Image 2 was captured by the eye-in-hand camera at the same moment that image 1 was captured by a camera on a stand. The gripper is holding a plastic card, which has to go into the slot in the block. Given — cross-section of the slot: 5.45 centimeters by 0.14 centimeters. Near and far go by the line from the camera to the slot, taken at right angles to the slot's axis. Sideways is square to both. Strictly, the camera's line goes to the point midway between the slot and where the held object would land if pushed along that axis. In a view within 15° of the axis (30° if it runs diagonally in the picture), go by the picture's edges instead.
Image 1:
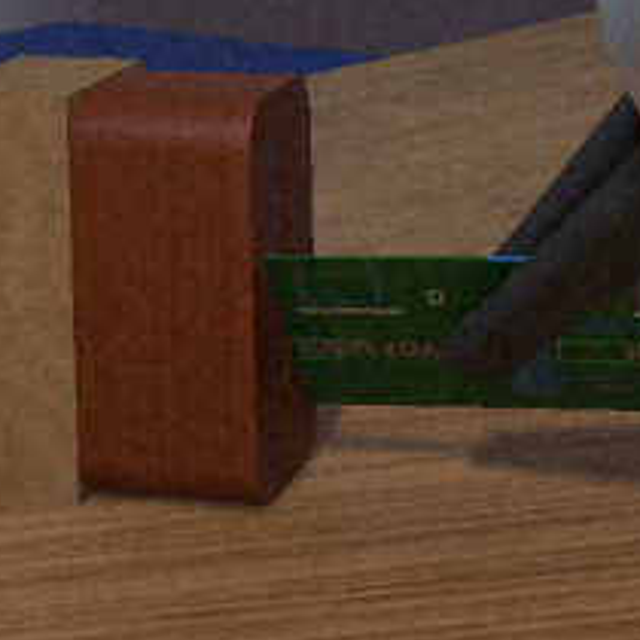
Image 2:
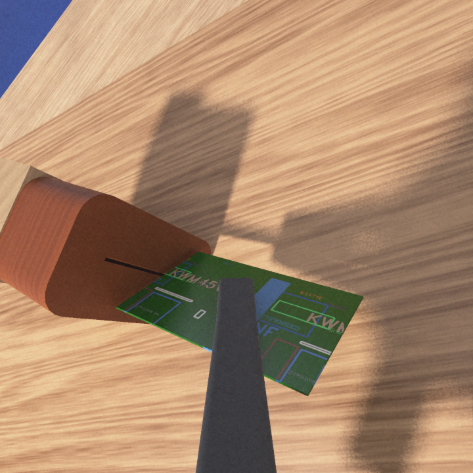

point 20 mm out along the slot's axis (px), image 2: (184, 286)
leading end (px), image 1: (286, 331)
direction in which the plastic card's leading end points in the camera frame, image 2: [-0.83, -0.19, 0.53]
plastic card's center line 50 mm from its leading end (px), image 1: (518, 335)
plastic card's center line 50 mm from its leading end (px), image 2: (251, 307)
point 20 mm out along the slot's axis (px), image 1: (375, 302)
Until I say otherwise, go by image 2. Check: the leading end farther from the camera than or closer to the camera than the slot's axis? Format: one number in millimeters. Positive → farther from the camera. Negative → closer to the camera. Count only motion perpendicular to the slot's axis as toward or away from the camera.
7.5
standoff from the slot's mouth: 0.5 mm
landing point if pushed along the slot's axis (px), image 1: (284, 331)
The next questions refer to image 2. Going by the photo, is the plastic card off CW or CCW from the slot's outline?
It's off 40.1° CCW.
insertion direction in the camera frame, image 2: [-0.82, -0.25, 0.51]
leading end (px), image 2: (162, 276)
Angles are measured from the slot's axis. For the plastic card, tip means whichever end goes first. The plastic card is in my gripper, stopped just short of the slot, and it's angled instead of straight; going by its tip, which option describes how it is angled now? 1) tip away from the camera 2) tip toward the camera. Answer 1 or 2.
1
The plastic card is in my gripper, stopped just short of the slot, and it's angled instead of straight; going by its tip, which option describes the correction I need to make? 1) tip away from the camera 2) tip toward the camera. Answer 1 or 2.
2
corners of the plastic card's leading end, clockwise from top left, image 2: (118, 304), (196, 252), (196, 254), (119, 306)
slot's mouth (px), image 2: (151, 272)
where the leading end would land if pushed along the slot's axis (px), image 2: (161, 276)
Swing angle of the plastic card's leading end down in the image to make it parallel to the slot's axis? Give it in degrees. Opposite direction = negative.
-3.1
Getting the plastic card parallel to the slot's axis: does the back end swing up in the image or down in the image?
down
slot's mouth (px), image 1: (284, 297)
